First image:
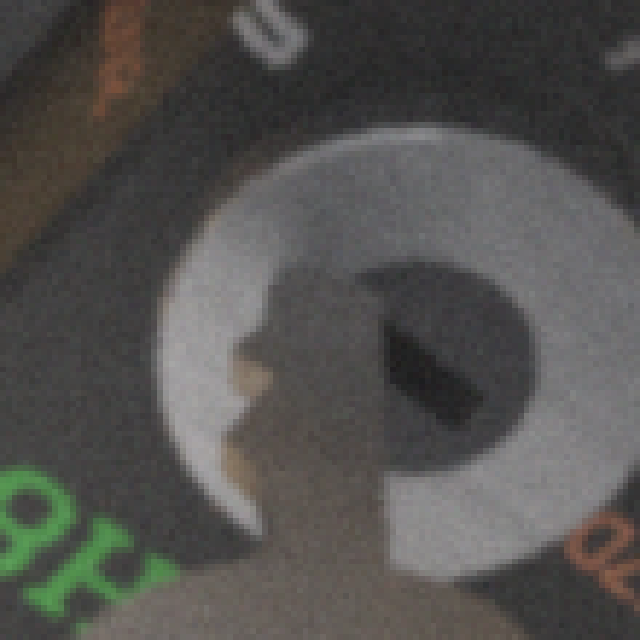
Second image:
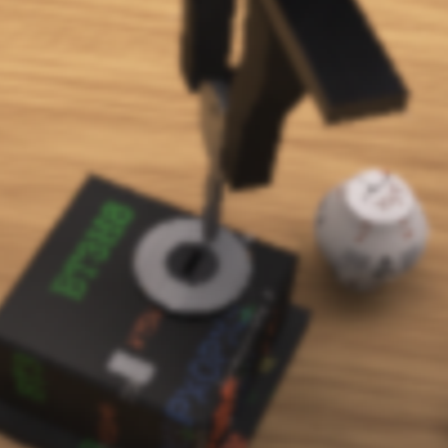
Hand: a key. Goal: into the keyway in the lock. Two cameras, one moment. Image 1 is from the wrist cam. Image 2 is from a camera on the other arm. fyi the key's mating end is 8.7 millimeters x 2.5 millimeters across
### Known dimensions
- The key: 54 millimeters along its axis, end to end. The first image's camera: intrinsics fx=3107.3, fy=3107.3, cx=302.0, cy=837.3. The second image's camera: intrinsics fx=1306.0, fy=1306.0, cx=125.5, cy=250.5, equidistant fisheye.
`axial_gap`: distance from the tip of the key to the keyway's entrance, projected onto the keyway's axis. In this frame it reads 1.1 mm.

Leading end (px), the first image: [302, 287]
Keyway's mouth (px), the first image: [414, 370]
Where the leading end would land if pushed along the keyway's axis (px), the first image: [302, 277]
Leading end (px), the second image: [207, 236]
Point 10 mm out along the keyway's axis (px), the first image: [419, 463]
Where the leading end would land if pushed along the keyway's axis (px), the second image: [207, 239]
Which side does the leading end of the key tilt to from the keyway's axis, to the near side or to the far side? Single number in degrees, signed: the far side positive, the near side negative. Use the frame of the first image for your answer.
0.2
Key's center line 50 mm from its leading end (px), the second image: [222, 106]
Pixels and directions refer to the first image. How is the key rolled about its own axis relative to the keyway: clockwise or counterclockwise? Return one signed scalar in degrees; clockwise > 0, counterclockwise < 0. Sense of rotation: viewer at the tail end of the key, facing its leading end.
-41.4
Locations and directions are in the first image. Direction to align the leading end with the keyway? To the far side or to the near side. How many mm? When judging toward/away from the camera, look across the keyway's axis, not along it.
Far side, 6.4 mm
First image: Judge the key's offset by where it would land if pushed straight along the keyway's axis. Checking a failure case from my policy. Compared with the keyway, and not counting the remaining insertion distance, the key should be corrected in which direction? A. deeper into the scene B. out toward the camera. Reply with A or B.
A
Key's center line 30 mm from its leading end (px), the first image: [302, 587]
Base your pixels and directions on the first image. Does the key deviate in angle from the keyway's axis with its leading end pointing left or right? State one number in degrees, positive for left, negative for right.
0.0
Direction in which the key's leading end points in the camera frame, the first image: [0.00, -0.64, 0.77]
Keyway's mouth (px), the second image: [192, 263]
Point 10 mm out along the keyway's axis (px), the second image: [194, 239]
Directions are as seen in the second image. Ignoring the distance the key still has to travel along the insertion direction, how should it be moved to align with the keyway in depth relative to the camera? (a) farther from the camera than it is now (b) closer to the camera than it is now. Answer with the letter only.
b
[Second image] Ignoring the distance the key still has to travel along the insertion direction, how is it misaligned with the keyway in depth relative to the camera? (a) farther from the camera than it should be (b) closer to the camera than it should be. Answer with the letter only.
a
